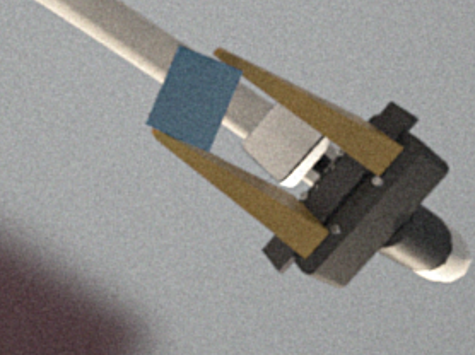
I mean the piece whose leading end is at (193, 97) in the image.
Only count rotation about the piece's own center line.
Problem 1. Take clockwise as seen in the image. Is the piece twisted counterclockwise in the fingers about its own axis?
yes
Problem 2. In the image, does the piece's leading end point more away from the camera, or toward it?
toward
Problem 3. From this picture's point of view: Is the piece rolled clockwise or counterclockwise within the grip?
counterclockwise
